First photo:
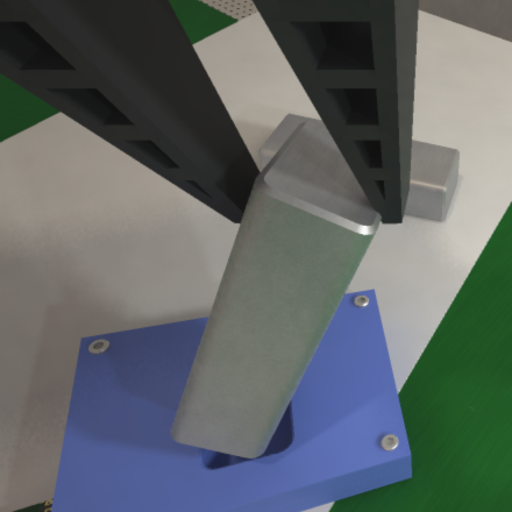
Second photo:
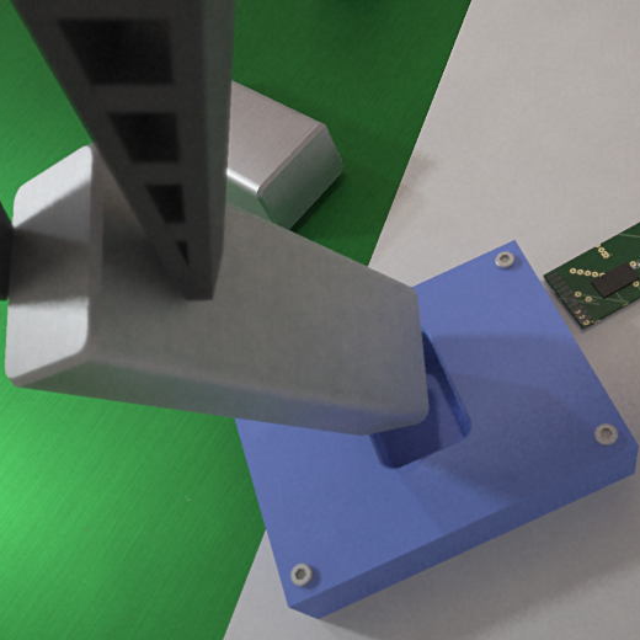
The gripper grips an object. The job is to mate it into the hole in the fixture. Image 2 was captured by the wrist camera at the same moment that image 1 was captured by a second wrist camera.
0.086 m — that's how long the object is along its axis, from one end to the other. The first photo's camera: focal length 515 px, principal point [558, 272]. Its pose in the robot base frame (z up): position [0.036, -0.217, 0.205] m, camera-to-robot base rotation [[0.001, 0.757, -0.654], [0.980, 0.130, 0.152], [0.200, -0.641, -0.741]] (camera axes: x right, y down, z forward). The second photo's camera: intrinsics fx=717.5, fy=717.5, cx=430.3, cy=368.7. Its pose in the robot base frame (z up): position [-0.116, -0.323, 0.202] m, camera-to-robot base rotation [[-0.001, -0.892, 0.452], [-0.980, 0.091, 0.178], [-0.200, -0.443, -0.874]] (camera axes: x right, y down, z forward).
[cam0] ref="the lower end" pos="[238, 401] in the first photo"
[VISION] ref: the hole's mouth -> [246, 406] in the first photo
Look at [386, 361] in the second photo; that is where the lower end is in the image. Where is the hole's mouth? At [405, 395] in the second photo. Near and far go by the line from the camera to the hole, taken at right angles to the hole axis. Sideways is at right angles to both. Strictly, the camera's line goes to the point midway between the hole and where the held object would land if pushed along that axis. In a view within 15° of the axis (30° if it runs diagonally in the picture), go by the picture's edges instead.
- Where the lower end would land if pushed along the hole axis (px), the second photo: [398, 382]
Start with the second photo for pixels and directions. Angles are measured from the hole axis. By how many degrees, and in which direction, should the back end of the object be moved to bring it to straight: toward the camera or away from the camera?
2°, away from the camera
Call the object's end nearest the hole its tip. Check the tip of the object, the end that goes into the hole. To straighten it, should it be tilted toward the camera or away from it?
Toward the camera
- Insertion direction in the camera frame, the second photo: [0.20, 0.44, 0.87]
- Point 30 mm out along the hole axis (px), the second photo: [374, 339]
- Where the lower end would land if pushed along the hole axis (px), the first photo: [248, 418]
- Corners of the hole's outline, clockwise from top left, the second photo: [342, 361], [423, 324], [474, 432], [386, 472]
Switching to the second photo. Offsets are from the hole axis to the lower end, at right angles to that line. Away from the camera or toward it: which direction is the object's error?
Away from the camera.
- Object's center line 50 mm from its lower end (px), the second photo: [231, 316]
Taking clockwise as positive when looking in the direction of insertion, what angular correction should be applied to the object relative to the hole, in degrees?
-21°
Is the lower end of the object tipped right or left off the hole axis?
Right
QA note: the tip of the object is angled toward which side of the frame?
Right
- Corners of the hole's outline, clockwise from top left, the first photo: [202, 367], [284, 351], [292, 447], [200, 471]
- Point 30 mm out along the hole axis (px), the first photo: [218, 356]
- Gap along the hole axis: 11.7 mm
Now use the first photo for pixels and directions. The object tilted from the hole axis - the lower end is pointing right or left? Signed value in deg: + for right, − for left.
-25
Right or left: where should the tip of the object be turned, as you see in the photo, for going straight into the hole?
right
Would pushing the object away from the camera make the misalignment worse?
No
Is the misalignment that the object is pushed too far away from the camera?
No
